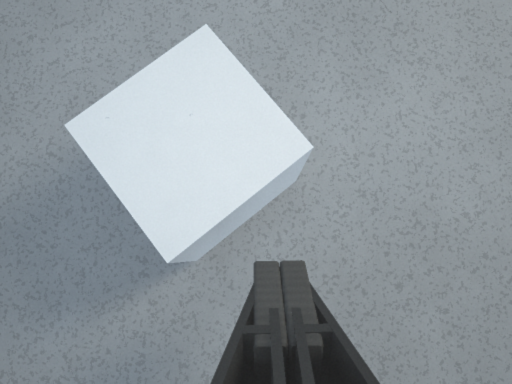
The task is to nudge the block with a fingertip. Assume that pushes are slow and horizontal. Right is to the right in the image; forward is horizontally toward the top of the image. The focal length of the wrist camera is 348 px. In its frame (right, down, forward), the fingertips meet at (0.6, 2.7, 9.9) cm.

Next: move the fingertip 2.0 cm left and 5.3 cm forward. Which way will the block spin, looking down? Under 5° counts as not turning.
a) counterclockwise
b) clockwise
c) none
a

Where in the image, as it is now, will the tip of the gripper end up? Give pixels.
(214, 111)

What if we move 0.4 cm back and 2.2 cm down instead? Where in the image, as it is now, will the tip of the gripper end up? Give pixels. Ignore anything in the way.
(274, 293)
